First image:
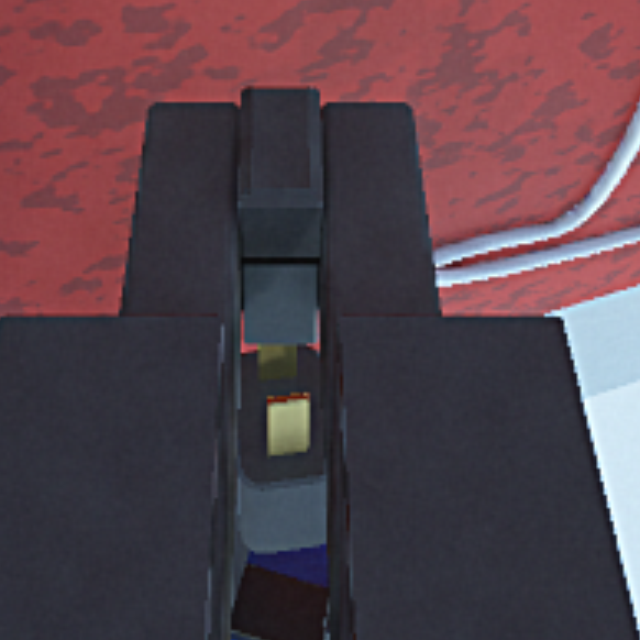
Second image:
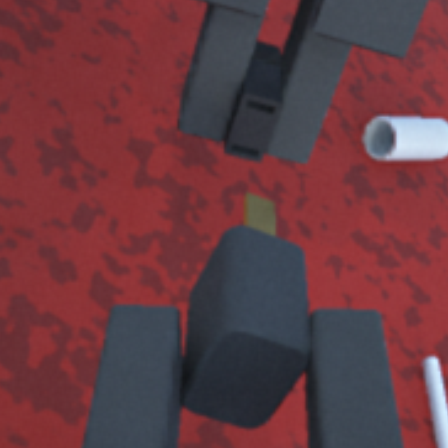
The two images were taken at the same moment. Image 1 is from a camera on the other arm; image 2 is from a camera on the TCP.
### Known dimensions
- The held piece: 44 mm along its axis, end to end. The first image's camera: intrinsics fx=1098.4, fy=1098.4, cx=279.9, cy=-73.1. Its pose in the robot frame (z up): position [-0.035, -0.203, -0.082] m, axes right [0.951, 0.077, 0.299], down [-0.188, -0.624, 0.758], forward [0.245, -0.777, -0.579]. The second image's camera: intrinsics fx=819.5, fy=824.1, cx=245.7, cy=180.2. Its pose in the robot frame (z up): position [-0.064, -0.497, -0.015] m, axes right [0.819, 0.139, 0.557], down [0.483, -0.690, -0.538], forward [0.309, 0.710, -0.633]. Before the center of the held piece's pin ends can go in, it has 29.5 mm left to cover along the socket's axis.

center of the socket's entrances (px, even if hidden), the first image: (280, 283)
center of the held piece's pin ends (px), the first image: (282, 359)
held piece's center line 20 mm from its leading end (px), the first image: (282, 419)
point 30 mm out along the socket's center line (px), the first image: (280, 390)
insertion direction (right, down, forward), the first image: [0.00, -0.76, -0.65]
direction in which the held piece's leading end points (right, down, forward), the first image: [0.00, -0.76, -0.65]
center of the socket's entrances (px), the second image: (252, 129)
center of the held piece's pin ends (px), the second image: (247, 220)
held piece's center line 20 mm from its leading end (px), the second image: (245, 284)
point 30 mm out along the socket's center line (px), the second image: (252, 204)
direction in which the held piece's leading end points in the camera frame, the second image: [0.01, -0.58, 0.82]
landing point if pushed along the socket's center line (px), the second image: (248, 145)
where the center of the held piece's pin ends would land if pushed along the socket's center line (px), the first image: (282, 252)
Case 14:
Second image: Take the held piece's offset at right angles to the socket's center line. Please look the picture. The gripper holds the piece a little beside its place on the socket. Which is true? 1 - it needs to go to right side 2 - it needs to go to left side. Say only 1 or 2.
1
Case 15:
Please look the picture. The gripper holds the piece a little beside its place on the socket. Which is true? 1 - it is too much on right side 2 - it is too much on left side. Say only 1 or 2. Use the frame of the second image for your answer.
2
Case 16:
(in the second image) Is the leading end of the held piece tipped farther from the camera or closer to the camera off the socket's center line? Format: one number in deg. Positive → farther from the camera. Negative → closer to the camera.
0
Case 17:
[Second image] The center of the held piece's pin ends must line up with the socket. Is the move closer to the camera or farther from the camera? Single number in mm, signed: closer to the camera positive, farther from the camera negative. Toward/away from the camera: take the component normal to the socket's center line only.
4.6
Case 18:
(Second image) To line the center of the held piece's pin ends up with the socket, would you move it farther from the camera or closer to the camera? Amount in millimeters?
4.6 mm closer
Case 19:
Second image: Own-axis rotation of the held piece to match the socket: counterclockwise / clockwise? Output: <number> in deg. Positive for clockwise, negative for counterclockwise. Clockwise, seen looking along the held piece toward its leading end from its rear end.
-7
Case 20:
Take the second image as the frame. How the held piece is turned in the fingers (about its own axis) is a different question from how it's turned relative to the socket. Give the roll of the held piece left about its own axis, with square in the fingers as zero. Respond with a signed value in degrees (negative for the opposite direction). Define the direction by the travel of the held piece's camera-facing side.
-24
